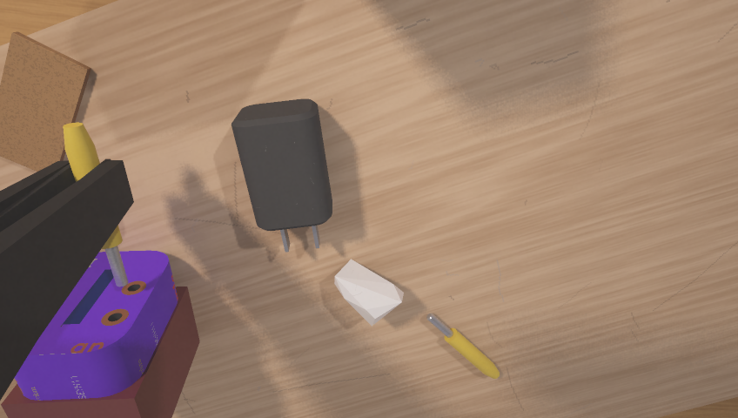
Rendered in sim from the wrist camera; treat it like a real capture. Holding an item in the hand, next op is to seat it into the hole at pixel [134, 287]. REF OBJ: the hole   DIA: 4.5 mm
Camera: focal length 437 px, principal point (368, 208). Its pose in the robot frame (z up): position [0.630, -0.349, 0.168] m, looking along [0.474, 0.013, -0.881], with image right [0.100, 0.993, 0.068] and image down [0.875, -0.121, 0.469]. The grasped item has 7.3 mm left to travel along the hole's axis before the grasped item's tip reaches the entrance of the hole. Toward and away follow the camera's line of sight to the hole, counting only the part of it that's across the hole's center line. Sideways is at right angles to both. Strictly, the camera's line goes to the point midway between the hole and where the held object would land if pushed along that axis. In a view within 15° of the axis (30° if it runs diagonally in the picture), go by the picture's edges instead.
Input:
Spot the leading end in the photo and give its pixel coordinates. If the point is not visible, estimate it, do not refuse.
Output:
(122, 284)
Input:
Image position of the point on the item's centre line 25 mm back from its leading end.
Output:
(104, 225)
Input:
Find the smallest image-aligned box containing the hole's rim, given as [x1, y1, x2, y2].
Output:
[127, 284, 140, 291]
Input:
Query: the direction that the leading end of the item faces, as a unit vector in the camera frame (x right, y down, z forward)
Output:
[-0.01, 0.88, 0.47]
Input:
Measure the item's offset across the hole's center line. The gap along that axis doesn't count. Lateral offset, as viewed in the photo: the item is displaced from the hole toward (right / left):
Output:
Left
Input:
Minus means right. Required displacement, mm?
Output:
-3.2 mm
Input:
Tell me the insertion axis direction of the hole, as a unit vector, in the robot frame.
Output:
[0.99, -0.11, 0.00]
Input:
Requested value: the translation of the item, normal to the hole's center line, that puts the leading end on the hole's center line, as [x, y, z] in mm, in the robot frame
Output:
[-0.1, -0.7, -7.5]
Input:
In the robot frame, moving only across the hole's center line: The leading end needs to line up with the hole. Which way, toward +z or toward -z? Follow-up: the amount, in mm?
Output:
7.5 mm -z
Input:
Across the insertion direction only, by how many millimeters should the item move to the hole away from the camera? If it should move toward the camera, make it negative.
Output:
+6.8 mm
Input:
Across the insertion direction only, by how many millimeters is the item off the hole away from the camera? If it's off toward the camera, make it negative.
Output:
-6.8 mm
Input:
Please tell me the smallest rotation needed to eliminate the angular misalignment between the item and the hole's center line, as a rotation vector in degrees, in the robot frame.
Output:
[0, 0, 0]
